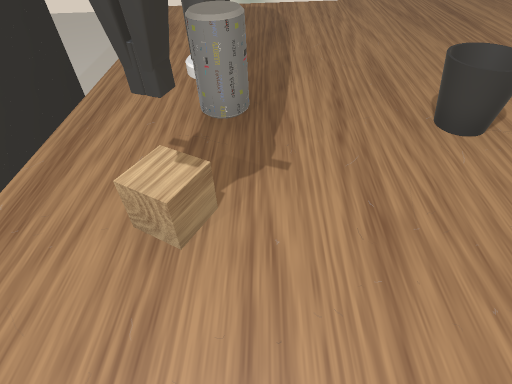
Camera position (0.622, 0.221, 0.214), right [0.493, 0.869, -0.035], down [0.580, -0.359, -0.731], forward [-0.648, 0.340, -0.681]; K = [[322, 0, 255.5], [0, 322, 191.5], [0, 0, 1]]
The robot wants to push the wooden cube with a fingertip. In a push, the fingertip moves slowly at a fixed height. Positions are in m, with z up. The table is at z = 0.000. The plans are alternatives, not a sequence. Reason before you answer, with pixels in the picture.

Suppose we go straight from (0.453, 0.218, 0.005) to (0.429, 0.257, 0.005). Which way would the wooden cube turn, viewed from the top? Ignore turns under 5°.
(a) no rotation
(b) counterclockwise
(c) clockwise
Center of mass: (170, 195)
Path: (154, 263) to (190, 224)
Looking along the push, its line passes 0.020 m right of the center of mass.
Pushing on the right turns it counterclockwise.
Answer: b

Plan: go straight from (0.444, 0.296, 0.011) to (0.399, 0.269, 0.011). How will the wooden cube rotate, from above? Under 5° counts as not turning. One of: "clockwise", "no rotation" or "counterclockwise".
Center of mass: (170, 195)
Path: (237, 212) to (189, 193)
Looking along the push, its line passes 0.022 m right of the center of mass.
Pushing on the right turns it counterclockwise.
Answer: counterclockwise

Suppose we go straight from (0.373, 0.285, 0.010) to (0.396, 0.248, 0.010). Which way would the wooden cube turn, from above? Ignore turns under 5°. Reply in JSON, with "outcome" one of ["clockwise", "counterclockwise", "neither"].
Center of mass: (170, 195)
Path: (195, 173) to (166, 200)
Looking along the push, its line passes 0.014 m right of the center of mass.
Pushing on the right turns it counterclockwise.
Answer: {"outcome": "counterclockwise"}

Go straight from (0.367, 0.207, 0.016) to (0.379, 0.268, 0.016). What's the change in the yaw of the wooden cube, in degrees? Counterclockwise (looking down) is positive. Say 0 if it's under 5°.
Center of mass: (170, 195)
Path: (112, 193) to (180, 178)
Looking along the push, its line passes 0.034 m left of the center of mass.
Pushing on the left turns it clockwise.
Answer: -32

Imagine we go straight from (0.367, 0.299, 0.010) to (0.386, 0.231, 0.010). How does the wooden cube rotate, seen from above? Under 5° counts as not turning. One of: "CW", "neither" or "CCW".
Center of mass: (170, 195)
Path: (205, 165) to (146, 201)
Looking along the push, its line passes 0.028 m right of the center of mass.
Pushing on the right turns it counterclockwise.
Answer: CCW
